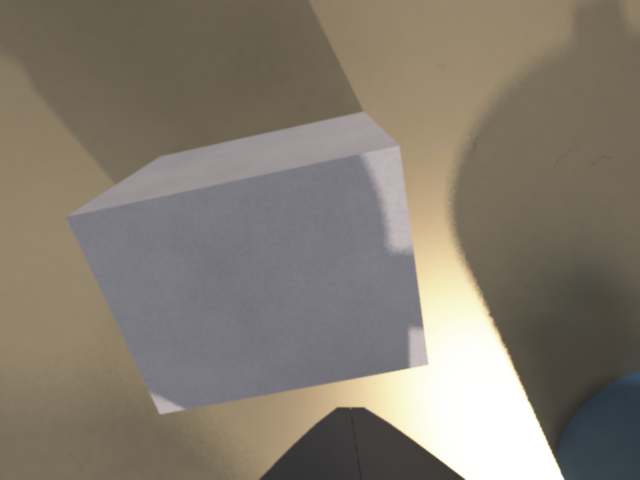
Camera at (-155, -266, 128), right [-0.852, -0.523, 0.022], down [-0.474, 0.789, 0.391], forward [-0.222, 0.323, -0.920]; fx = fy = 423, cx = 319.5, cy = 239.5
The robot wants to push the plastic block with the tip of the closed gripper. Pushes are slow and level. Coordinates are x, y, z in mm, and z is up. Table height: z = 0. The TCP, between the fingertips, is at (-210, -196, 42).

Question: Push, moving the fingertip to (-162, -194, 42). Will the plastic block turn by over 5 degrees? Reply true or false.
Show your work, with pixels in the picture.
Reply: The push goes from (349, 415) to (184, 344).
In the picture, it goes mostly left.
The center of mass is at (274, 244). Projected to the push's height, it's at (268, 271).
The push's line passes below the center of mass.
Pushing left, below the center of mass, turns it clockwise.
Answer: true

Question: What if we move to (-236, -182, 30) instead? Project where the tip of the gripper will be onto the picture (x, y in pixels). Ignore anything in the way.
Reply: (390, 446)

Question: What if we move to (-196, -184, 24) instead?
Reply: (286, 380)

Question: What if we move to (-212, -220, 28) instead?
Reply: (400, 325)

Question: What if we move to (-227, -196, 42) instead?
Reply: (401, 438)
